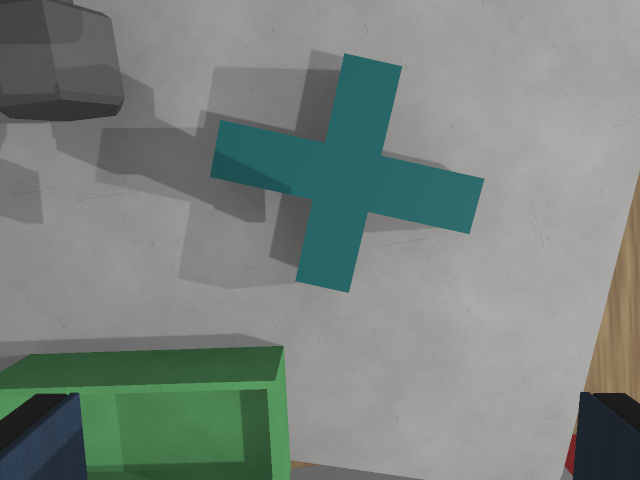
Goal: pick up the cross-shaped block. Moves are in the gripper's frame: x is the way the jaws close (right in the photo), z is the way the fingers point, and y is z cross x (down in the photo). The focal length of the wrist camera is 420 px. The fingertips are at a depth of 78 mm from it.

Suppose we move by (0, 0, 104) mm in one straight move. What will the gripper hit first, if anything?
Nothing
